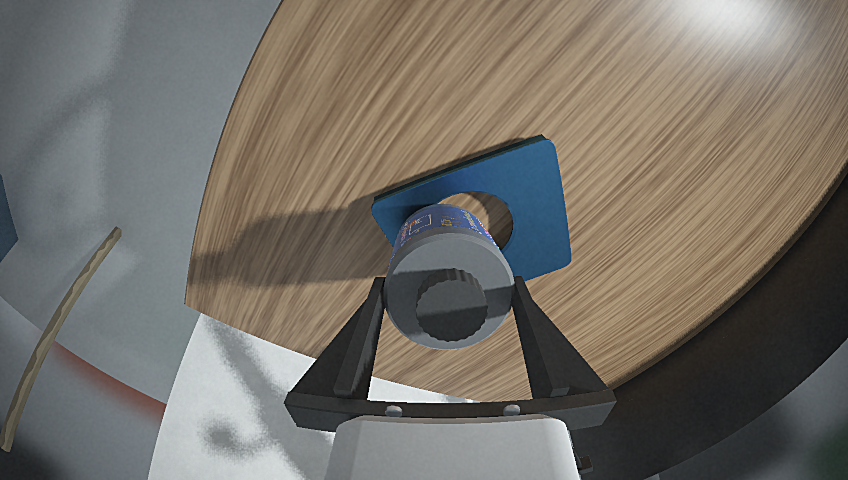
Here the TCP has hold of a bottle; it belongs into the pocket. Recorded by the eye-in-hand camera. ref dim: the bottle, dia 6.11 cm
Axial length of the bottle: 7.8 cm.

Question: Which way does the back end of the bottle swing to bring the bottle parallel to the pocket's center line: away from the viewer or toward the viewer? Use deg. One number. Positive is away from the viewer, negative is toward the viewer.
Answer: 22.5
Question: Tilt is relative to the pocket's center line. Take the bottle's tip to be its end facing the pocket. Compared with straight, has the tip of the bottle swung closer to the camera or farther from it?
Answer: farther
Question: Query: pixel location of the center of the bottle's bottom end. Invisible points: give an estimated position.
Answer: (442, 249)
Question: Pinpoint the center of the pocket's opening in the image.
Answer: (467, 233)
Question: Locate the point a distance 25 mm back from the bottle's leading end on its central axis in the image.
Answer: (444, 264)
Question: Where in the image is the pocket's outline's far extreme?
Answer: (473, 266)
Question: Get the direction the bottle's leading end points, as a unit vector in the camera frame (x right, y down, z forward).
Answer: [0.00, -0.31, 0.95]
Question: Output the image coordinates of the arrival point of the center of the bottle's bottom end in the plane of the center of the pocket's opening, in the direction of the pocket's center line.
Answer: (440, 238)
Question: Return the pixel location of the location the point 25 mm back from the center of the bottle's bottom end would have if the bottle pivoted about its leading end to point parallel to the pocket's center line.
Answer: (446, 278)
